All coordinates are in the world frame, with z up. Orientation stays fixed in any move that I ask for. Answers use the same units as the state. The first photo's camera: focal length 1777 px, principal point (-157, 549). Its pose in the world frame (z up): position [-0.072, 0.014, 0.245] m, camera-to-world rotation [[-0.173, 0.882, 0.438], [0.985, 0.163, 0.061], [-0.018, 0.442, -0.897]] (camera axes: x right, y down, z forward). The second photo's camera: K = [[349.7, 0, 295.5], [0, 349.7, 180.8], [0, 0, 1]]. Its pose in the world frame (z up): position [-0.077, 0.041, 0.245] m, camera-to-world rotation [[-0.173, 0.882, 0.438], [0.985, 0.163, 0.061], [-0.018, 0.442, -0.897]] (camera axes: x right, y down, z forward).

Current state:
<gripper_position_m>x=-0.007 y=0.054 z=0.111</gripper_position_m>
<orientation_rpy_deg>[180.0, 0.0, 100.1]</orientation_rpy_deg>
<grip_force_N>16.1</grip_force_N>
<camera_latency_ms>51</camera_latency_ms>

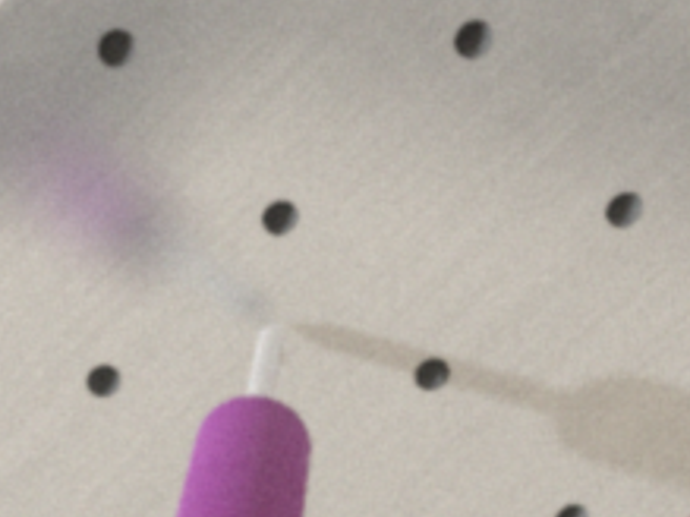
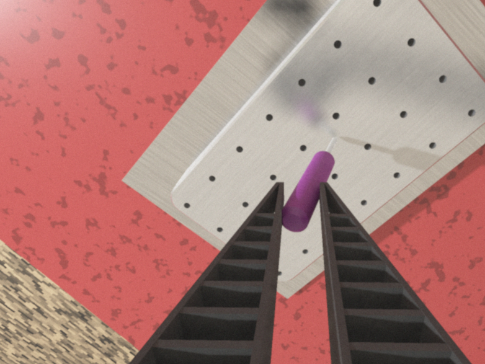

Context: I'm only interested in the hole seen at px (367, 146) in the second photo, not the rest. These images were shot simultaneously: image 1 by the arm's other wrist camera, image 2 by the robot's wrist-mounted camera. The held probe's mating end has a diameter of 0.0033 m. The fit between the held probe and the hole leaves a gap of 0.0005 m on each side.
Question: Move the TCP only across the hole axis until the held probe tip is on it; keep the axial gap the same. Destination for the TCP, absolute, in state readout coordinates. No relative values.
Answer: x=-0.004 y=0.075 z=0.111
